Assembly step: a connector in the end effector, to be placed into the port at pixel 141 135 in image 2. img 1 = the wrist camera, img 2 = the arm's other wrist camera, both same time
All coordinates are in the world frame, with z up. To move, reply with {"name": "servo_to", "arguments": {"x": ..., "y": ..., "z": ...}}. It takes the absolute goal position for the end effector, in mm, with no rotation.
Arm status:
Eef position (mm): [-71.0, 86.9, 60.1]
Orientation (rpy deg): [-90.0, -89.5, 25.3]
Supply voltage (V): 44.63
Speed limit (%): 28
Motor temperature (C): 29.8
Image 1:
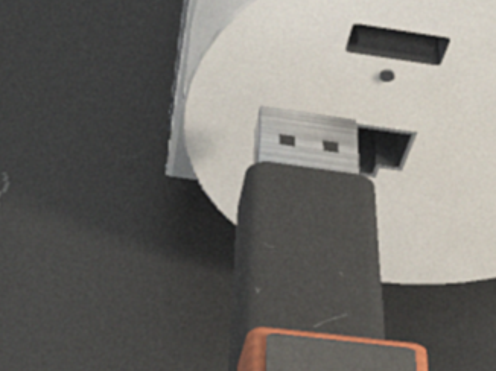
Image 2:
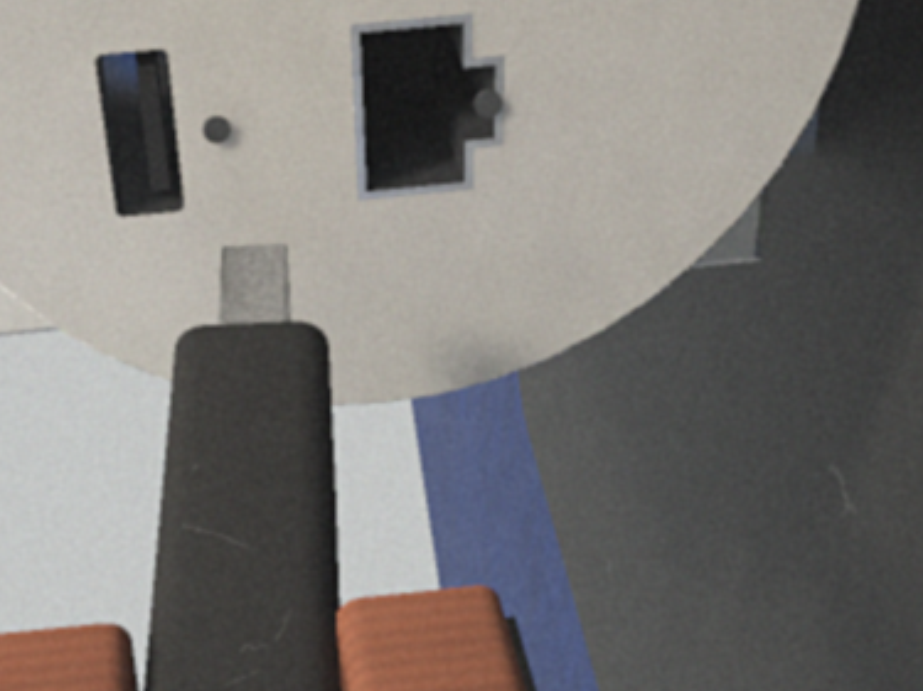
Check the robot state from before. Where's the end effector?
[-71.0, 86.9, 60.1]
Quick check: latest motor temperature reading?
29.8 C
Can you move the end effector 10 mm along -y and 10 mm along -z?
{"name": "servo_to", "arguments": {"x": -71.0, "y": 76.9, "z": 50.1}}
